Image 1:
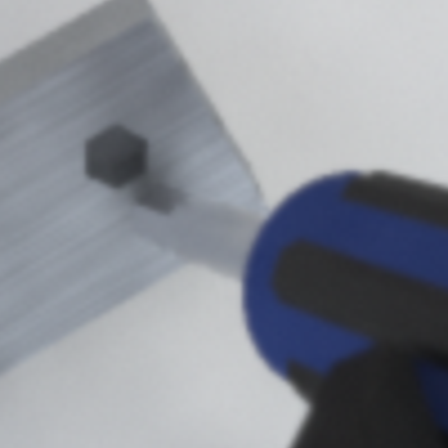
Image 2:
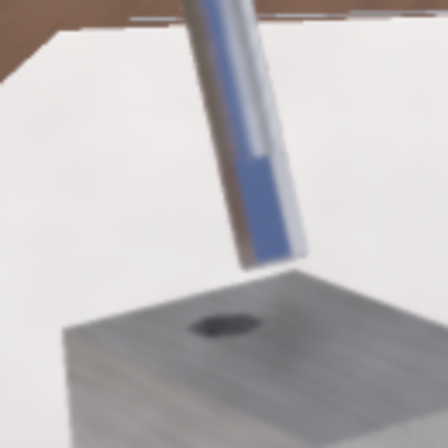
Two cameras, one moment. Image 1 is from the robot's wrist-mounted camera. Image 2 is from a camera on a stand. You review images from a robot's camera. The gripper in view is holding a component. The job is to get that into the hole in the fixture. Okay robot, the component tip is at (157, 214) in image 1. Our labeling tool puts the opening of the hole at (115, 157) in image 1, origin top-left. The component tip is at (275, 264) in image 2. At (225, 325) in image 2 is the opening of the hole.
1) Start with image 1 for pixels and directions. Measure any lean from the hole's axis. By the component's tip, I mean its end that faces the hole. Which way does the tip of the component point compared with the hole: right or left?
Left
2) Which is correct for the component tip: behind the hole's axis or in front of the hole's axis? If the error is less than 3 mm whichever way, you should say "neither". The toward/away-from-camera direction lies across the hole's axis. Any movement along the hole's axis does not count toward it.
Behind
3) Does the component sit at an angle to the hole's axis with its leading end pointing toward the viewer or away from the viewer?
Away
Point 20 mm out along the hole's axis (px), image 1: (128, 218)
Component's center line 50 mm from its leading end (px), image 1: (396, 301)
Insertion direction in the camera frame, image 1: [-0.26, -0.22, 0.94]
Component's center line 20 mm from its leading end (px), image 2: (229, 57)
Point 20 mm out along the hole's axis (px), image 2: (210, 114)
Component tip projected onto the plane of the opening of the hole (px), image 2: (278, 307)
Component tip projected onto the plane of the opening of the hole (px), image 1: (154, 201)
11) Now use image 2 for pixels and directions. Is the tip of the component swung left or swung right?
It's swung right.
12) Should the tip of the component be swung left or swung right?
It should be swung left.
